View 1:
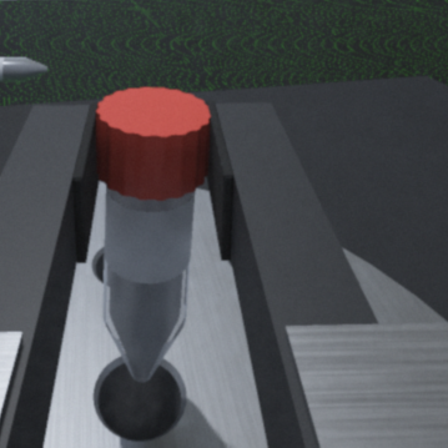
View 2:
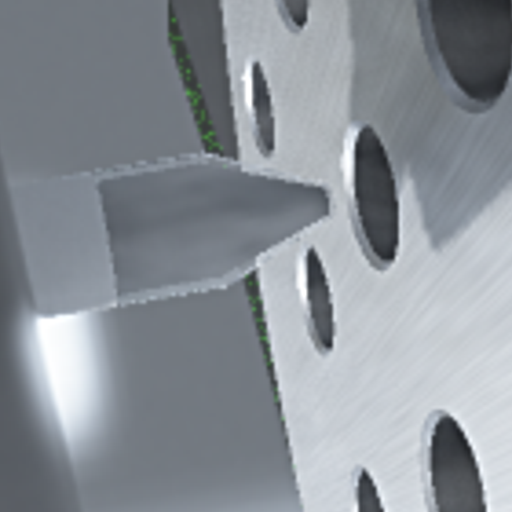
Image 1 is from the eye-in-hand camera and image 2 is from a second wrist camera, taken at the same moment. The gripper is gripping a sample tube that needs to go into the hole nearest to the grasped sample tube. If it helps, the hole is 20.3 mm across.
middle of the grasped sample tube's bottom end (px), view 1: (141, 373)
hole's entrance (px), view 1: (140, 393)
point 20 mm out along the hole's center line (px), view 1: (143, 324)
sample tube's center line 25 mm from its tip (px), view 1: (146, 283)
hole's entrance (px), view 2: (369, 195)
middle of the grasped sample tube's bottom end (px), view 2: (329, 200)
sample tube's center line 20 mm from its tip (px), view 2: (198, 222)
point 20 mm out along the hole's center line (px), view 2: (240, 216)
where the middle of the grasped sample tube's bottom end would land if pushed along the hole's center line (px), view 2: (369, 194)
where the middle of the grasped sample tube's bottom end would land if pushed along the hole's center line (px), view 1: (140, 394)
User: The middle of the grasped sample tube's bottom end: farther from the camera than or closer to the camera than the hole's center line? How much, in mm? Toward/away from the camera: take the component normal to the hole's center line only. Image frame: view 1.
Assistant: 0.3 mm closer
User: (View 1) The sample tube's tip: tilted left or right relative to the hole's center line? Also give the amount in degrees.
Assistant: 0°
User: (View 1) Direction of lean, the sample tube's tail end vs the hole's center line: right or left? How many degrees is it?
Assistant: 0°
